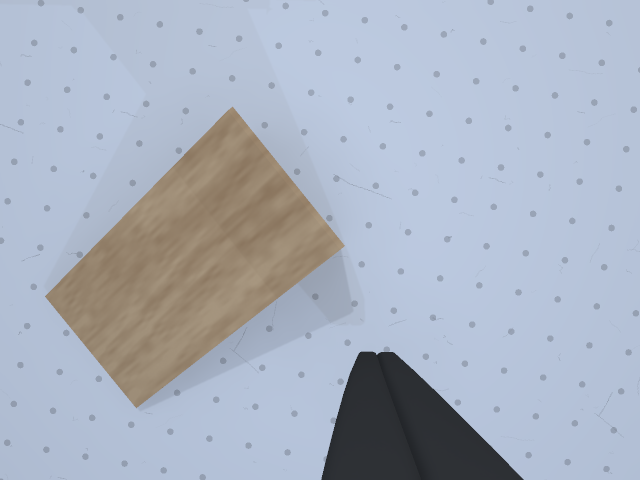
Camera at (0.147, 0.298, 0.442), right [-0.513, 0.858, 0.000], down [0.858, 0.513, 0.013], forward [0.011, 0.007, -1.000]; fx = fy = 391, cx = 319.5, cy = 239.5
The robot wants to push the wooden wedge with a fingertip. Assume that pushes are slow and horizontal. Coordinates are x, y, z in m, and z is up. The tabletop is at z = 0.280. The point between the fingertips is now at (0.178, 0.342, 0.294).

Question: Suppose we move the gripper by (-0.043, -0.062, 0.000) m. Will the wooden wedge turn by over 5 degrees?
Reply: Yes.
